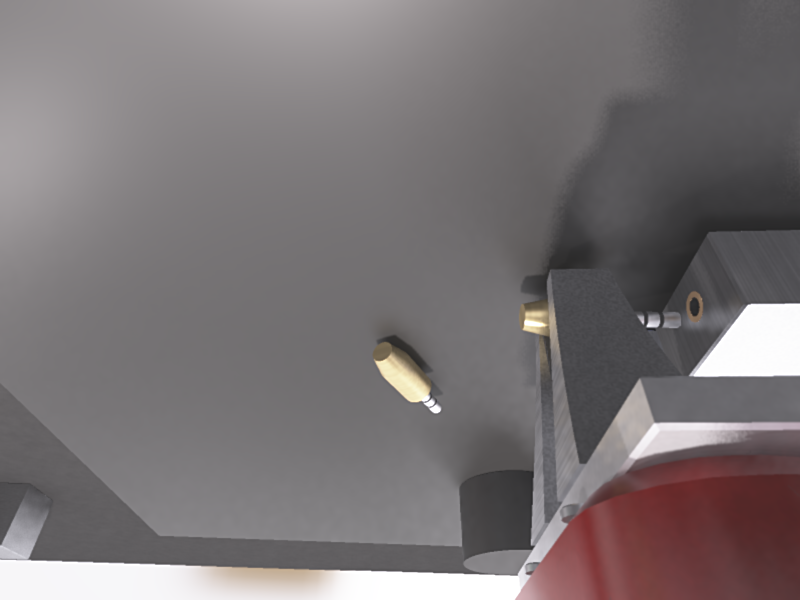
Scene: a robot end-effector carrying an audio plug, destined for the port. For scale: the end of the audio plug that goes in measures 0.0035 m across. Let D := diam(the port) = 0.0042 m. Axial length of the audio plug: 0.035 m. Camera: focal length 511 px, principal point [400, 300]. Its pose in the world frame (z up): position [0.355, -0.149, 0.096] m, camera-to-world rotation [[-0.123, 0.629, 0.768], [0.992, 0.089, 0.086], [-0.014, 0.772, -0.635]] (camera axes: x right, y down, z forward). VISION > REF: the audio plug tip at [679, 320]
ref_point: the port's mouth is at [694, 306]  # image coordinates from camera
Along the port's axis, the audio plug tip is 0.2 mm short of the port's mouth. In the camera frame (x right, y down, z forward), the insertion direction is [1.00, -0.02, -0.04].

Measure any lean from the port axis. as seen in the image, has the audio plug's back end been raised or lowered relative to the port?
it's been raised.
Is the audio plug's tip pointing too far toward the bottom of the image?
Yes
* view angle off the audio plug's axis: 61°
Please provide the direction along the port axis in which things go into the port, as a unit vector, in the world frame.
[-0.16, 0.99, 0.00]
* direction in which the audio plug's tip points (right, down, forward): [1.00, 0.02, 0.00]
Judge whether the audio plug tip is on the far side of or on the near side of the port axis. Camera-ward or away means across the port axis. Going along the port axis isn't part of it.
far side
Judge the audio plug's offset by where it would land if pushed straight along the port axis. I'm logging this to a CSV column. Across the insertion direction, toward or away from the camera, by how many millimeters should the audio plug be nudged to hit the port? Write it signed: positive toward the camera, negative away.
6.2
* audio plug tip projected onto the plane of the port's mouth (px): [680, 320]
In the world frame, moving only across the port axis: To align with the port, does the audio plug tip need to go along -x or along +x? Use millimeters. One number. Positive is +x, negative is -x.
-6.6
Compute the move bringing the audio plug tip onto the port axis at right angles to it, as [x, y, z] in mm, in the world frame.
[-6.6, -1.1, 1.5]
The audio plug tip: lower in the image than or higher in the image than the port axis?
lower
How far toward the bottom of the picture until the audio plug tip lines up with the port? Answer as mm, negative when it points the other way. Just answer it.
-2.8
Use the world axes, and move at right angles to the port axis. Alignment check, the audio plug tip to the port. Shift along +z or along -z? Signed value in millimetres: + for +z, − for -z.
1.5
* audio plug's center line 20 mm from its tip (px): [589, 318]
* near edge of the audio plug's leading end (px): [682, 320]
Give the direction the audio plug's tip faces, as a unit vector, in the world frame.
[-0.11, 0.99, 0.00]
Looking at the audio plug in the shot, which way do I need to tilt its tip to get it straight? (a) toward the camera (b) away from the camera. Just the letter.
a
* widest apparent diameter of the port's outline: 20 px
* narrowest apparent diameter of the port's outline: 10 px
